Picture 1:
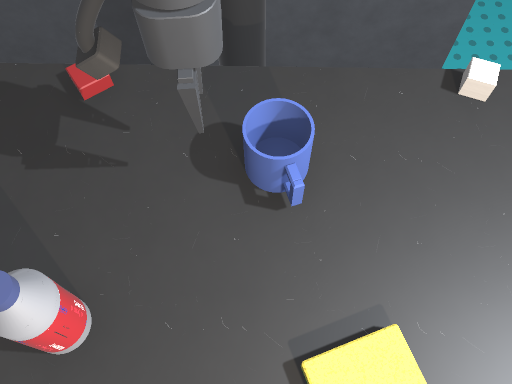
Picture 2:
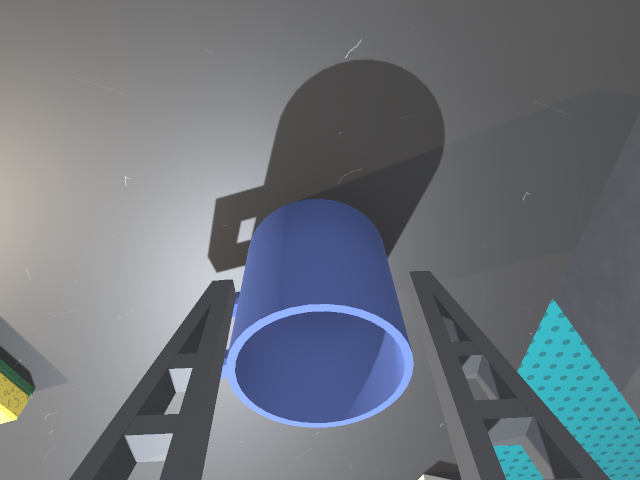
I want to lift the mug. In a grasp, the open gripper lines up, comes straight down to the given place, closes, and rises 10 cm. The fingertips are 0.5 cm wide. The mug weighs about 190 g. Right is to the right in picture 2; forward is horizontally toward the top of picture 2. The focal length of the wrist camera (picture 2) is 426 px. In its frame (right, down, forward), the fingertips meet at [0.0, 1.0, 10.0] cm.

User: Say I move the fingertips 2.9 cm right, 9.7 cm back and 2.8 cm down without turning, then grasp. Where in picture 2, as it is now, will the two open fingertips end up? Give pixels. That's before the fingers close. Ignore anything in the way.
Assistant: [340, 420] and [438, 416]

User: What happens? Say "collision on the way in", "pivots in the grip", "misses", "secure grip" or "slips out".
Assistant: misses
